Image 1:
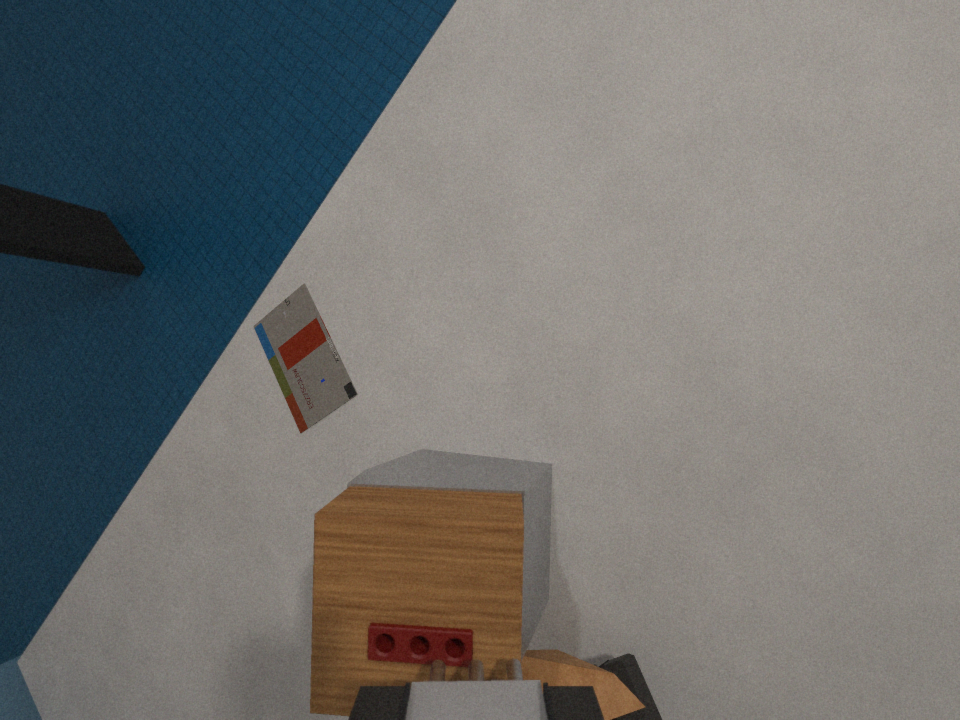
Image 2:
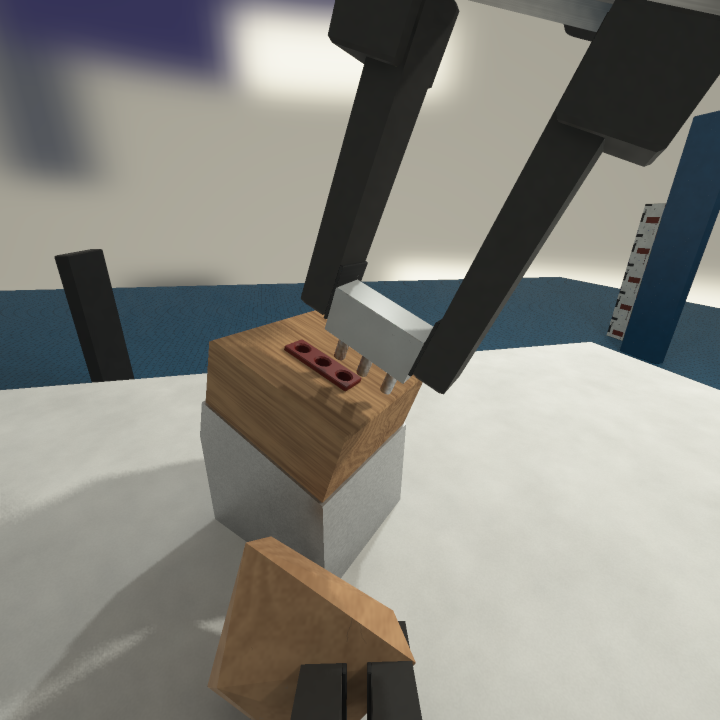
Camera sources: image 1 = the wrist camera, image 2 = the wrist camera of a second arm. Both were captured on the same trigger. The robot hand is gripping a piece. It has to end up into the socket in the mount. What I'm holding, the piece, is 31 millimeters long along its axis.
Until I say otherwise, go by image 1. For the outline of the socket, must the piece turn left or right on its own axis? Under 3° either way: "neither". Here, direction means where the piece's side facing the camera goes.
neither
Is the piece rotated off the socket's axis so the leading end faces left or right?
left
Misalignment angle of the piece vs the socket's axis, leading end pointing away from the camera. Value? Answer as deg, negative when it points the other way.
-4.8
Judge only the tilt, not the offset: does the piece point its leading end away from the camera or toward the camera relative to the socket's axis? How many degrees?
4.8° toward
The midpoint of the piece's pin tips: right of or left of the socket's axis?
right
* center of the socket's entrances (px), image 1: (419, 647)
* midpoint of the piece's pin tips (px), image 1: (476, 665)
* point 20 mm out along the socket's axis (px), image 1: (405, 692)
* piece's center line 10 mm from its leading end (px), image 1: (476, 693)
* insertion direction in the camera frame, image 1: [0.07, 0.00, 1.00]
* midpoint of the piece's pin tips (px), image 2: (361, 372)
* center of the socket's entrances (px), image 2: (322, 361)
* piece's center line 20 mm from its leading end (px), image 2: (377, 334)
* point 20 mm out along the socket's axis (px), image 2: (333, 321)
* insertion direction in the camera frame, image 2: [-0.27, 0.82, 0.51]
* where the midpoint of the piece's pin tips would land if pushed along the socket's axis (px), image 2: (357, 385)
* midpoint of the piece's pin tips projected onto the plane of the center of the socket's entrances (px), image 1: (477, 652)
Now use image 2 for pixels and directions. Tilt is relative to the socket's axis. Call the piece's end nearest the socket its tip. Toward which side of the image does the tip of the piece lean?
Left
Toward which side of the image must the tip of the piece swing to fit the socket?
Right
